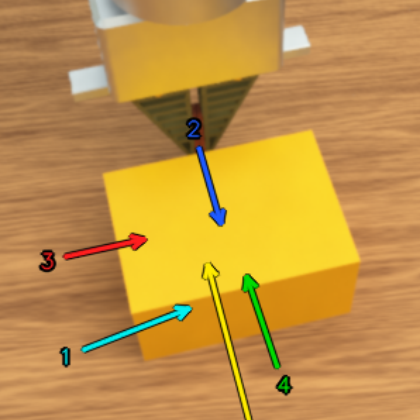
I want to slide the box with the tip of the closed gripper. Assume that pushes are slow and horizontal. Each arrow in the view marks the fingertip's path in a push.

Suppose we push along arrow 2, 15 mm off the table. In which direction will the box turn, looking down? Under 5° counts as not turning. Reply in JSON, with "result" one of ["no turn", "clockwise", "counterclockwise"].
{"result": "no turn"}
